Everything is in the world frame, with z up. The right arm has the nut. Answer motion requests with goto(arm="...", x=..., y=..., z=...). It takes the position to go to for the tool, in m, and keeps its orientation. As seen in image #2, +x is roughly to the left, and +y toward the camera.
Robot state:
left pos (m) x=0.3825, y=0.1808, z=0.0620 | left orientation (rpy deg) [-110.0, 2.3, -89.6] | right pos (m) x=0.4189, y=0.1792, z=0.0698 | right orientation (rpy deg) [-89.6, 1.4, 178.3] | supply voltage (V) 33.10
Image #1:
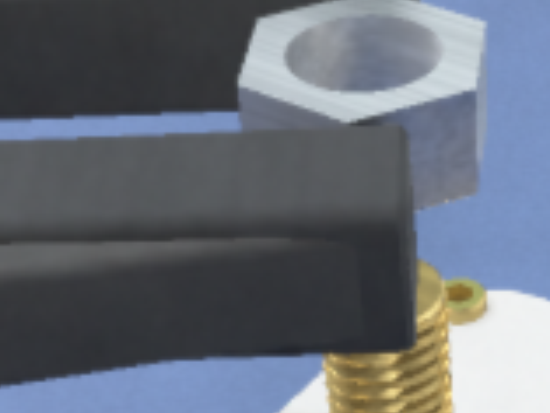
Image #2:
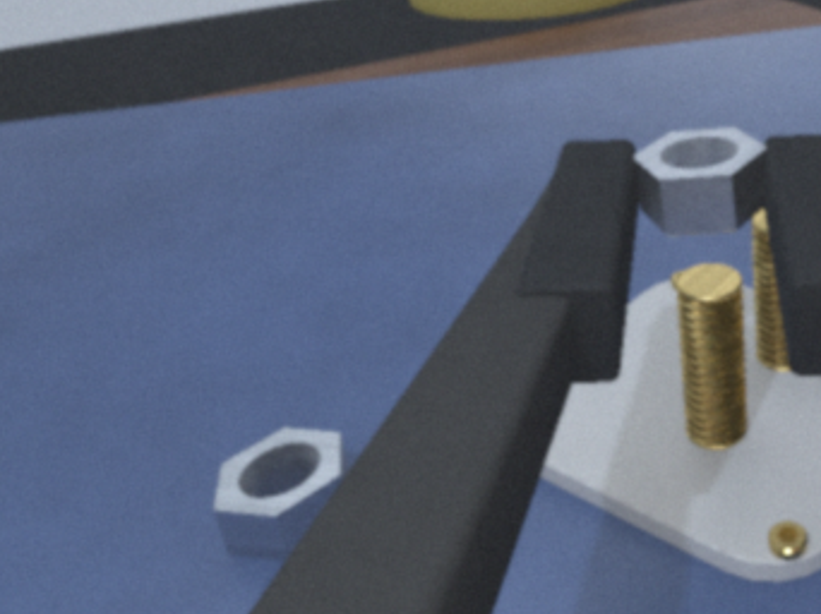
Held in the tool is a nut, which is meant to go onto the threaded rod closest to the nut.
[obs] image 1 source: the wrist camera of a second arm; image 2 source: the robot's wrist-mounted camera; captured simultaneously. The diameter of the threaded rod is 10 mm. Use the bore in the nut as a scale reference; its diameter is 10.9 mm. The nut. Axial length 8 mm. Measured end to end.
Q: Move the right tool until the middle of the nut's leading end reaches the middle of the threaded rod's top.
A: goto(arm="right", x=0.4189, y=0.1792, z=0.0580)
